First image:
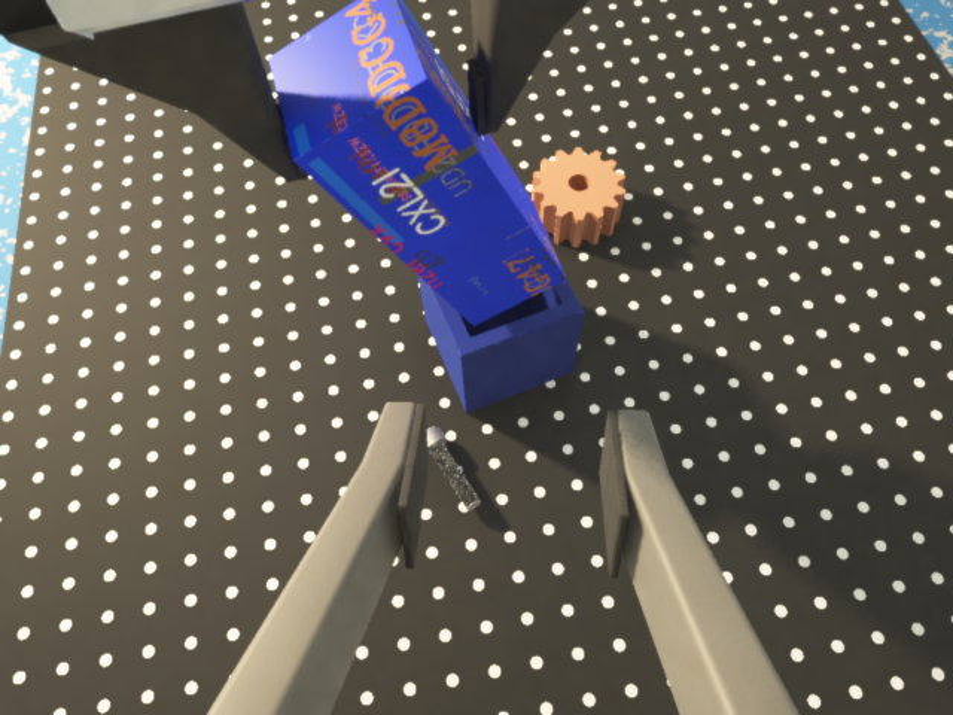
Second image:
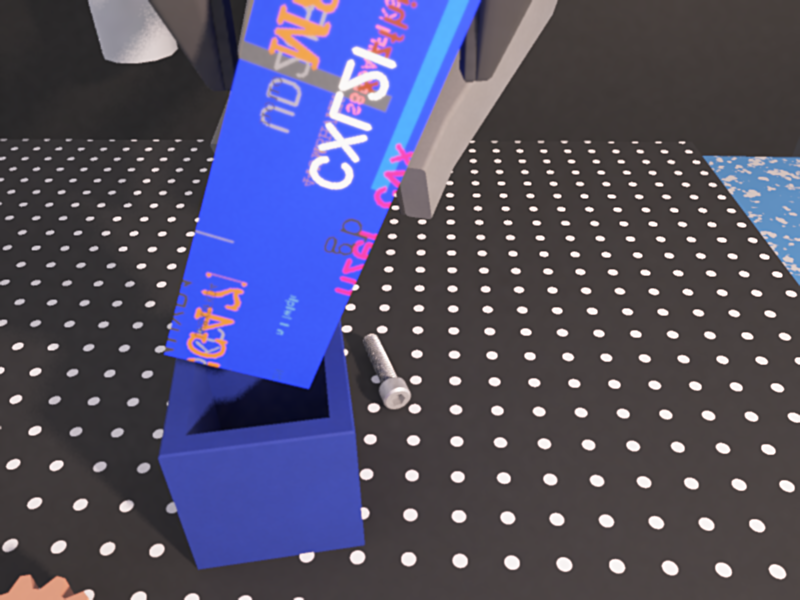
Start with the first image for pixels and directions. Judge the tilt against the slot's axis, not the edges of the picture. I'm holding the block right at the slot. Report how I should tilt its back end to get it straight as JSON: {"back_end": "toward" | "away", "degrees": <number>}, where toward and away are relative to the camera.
{"back_end": "away", "degrees": 7}
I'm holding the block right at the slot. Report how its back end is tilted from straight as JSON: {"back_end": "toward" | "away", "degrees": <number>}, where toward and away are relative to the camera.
{"back_end": "toward", "degrees": 7}
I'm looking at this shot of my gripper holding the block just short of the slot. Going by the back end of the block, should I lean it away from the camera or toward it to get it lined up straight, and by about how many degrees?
Away from the camera, 7°
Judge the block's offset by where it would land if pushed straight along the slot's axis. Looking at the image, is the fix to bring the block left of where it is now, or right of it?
The fix is to bring it left.
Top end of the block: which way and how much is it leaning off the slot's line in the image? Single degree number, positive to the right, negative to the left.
-22°
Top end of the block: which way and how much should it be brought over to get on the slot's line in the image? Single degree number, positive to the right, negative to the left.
22°
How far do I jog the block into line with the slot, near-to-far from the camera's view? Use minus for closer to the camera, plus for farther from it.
+2.0 mm
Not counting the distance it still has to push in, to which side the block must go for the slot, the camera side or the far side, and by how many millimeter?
To the far side, 2.0 mm.
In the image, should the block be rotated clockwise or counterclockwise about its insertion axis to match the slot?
counterclockwise
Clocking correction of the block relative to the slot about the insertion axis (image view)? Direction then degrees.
CCW 5 deg
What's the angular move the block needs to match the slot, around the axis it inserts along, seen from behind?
5 degrees counterclockwise
